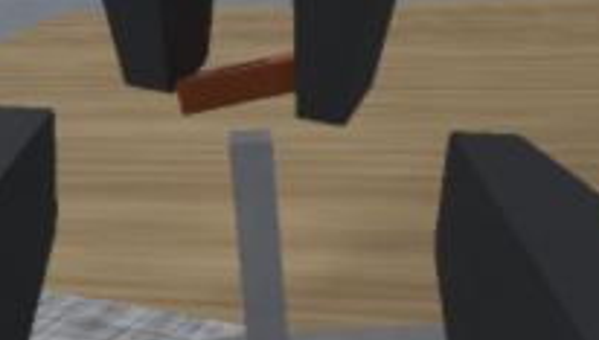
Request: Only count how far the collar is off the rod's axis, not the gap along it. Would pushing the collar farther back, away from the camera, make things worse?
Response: Yes
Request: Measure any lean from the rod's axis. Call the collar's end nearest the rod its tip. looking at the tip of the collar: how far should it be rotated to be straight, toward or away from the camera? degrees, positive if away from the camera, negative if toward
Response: +9°
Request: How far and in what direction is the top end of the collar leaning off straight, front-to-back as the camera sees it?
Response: 9° away from the camera
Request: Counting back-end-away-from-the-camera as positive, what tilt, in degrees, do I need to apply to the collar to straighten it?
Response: -9 degrees
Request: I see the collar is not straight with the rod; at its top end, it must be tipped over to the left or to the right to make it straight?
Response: It must be tipped to the right.
